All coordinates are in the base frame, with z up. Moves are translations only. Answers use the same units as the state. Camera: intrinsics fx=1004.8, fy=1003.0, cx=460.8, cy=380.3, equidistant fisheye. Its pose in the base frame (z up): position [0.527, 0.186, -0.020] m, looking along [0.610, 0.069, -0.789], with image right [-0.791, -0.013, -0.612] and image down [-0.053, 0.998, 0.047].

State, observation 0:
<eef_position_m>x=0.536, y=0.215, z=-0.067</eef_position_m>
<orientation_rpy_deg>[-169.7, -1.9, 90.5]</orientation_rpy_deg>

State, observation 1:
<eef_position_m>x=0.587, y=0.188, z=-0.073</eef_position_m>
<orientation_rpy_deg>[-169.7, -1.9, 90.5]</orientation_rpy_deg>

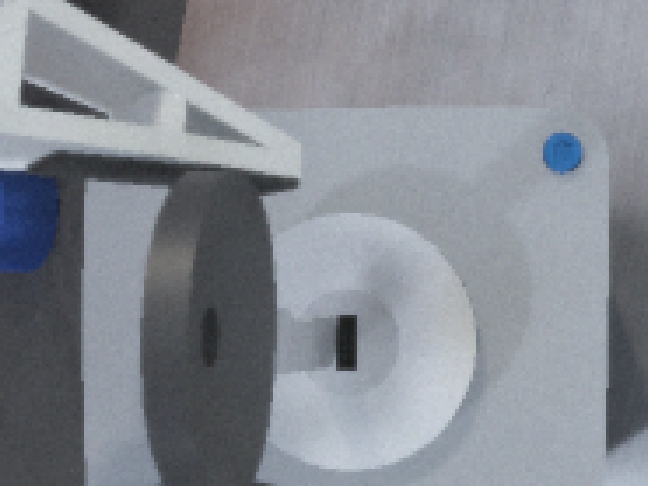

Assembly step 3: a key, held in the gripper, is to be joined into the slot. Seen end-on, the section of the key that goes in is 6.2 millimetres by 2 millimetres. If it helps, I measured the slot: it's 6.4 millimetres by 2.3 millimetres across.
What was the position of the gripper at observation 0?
x=0.536, y=0.215, z=-0.067
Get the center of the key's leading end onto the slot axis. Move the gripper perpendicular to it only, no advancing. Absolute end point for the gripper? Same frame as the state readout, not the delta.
x=0.585, y=0.188, z=-0.074
